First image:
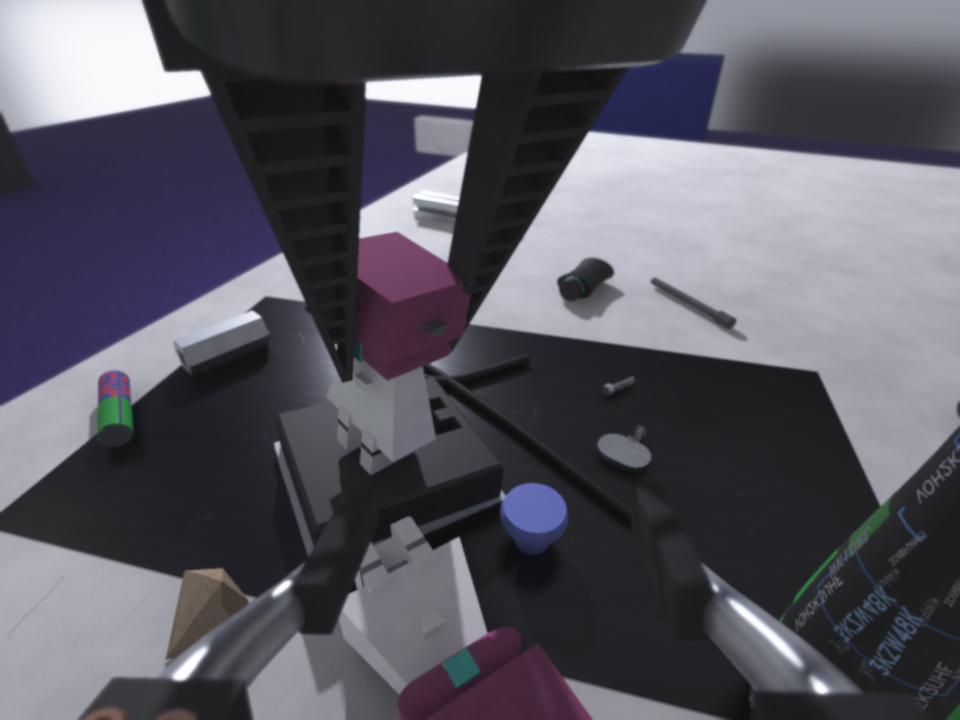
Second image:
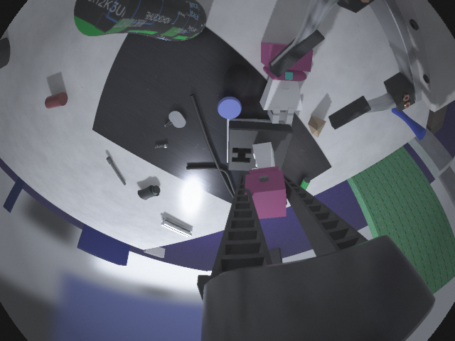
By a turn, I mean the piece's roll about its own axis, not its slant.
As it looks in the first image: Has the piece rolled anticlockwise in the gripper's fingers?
Yes

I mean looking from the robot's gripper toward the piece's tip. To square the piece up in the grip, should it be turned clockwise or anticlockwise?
Clockwise

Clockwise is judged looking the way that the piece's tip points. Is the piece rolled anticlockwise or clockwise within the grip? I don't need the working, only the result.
Anticlockwise
